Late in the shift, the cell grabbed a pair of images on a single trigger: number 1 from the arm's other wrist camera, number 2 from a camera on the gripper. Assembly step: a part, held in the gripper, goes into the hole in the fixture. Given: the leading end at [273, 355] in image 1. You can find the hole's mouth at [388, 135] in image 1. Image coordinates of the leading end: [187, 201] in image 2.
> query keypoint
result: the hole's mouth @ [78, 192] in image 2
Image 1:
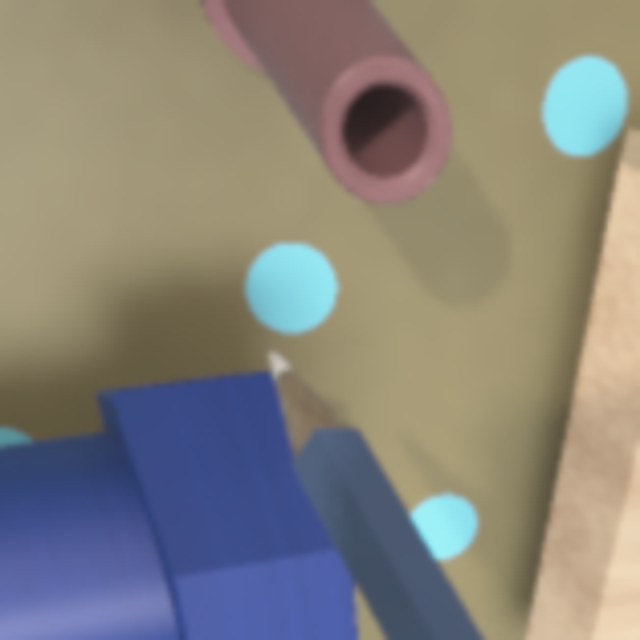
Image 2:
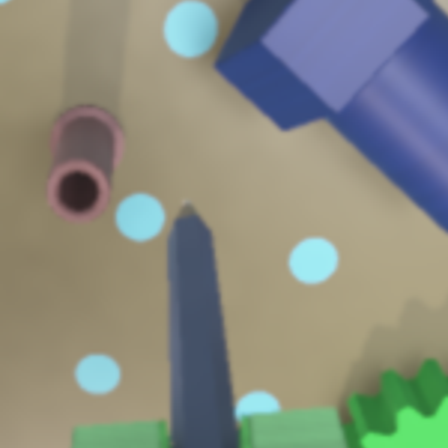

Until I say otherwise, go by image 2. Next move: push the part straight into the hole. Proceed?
No. Move the part 20.9 mm to the left and 2.0 mm away from the viewer. Then slide it straight in.
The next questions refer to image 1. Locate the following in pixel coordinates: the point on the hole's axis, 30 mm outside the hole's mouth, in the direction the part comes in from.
[505, 298]
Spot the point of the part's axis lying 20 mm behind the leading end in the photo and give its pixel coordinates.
[340, 474]
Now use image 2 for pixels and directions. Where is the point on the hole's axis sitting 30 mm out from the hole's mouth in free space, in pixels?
[68, 246]
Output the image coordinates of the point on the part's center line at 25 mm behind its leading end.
[190, 248]
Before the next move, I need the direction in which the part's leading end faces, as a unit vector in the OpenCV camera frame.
[0.03, -0.51, 0.86]
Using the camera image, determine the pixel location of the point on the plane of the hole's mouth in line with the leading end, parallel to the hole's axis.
[185, 186]
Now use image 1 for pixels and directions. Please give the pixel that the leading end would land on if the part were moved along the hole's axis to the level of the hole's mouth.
[246, 304]
